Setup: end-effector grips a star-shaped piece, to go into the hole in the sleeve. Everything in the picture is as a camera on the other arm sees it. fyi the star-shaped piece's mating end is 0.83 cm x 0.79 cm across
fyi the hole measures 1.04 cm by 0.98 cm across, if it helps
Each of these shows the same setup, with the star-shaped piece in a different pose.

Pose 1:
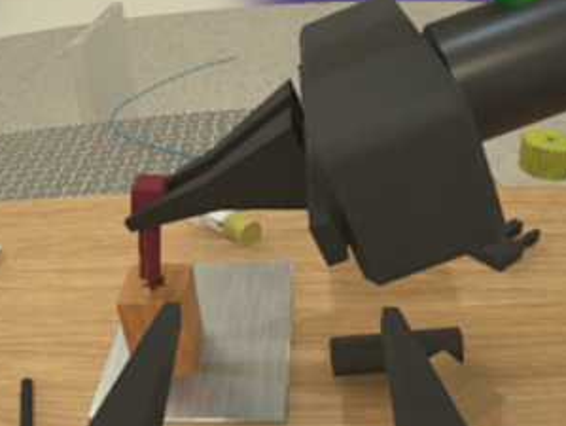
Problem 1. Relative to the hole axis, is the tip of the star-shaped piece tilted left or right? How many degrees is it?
left, 8 deg

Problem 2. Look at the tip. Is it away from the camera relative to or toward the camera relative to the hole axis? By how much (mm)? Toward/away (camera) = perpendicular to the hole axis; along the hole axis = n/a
toward, 2.6 mm

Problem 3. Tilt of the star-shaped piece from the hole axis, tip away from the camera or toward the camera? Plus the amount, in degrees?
away, 4 deg

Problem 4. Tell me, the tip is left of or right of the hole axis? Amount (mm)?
left, 1.2 mm

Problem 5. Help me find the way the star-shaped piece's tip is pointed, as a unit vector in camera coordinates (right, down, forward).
[-0.12, 0.80, 0.58]

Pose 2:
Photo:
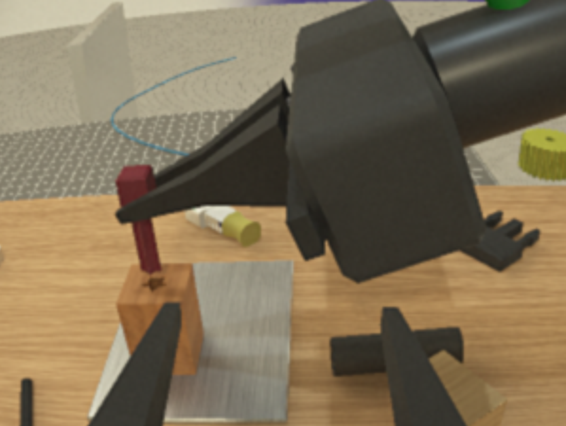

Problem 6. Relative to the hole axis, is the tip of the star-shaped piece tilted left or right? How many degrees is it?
0 deg

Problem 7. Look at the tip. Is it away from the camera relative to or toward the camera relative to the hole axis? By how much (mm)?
0.0 mm

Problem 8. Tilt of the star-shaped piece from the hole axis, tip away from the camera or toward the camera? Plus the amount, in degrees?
0 deg

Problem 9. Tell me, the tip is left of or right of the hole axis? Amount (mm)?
0.0 mm

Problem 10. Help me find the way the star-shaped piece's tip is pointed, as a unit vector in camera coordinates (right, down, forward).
[0.03, 0.82, 0.57]

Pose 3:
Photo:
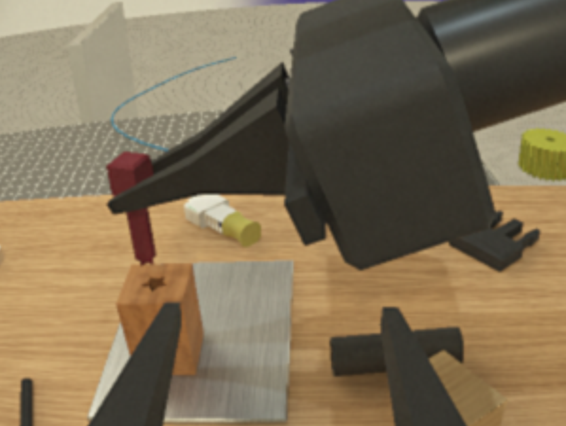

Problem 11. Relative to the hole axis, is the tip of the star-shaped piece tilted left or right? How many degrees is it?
0 deg

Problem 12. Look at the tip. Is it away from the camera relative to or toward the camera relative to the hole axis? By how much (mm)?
toward, 4.0 mm

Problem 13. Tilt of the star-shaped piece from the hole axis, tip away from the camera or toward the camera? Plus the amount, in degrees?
away, 1 deg

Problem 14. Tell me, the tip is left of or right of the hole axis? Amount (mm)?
left, 1.5 mm

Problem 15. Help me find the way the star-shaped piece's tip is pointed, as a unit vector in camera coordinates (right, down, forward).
[0.02, 0.81, 0.59]

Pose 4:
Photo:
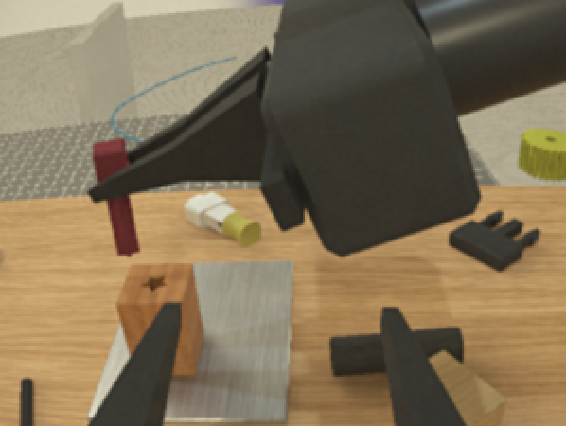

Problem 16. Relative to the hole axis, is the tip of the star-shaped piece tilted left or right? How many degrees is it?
left, 1 deg

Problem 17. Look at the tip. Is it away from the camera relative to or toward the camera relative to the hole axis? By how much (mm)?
toward, 6.2 mm

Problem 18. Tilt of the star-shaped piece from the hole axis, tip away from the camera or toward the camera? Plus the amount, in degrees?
toward, 1 deg

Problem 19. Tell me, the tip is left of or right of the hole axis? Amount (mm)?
left, 7.2 mm

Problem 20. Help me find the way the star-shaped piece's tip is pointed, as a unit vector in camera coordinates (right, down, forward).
[0.03, 0.83, 0.56]

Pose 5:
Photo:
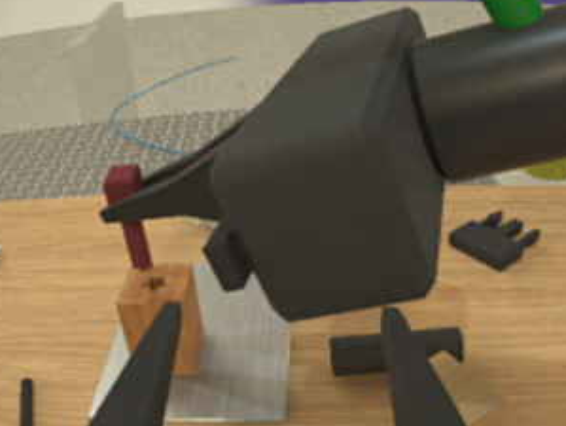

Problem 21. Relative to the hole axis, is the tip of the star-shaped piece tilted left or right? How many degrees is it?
right, 2 deg

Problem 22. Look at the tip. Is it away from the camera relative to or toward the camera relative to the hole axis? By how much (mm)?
away, 1.0 mm

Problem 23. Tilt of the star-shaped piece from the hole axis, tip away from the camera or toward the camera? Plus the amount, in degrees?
away, 5 deg

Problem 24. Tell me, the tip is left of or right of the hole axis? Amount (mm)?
left, 2.9 mm

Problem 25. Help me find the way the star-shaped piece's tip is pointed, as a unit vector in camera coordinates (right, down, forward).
[0.04, 0.76, 0.65]

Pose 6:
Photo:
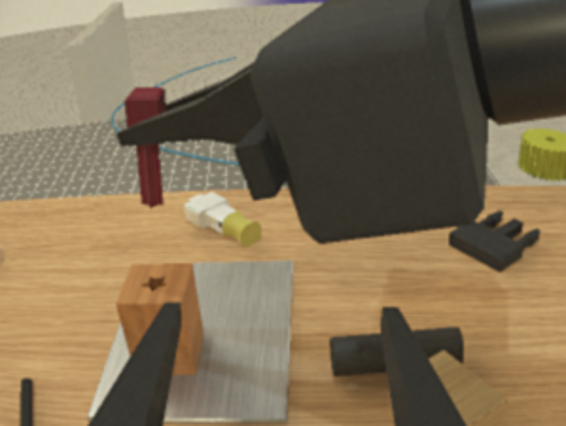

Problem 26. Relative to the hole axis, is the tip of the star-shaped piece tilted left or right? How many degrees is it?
left, 4 deg

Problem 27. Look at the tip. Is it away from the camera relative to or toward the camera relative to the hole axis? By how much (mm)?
toward, 1.9 mm

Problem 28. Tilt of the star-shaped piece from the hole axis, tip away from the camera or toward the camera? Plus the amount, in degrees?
away, 2 deg

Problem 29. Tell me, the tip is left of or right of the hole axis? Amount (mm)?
right, 5.0 mm

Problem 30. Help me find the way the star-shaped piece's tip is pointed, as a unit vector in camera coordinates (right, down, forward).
[-0.04, 0.82, 0.58]

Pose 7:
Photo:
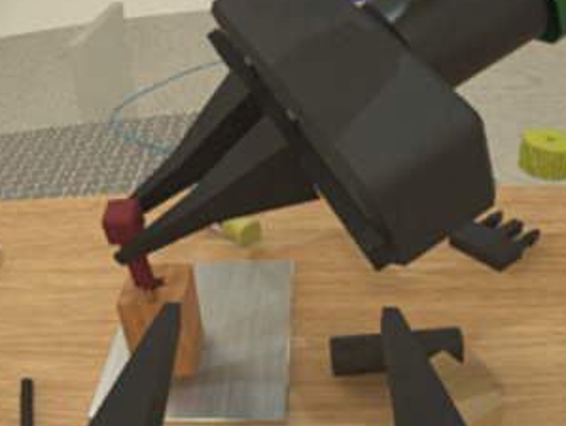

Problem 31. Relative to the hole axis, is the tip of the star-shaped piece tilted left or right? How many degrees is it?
right, 5 deg

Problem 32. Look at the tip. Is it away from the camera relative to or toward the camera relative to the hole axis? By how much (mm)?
toward, 2.7 mm

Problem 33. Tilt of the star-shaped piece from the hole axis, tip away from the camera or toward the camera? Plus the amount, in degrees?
away, 16 deg

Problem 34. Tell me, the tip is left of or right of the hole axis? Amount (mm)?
left, 3.4 mm

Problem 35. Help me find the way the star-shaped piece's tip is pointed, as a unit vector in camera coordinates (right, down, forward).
[0.03, 0.62, 0.79]
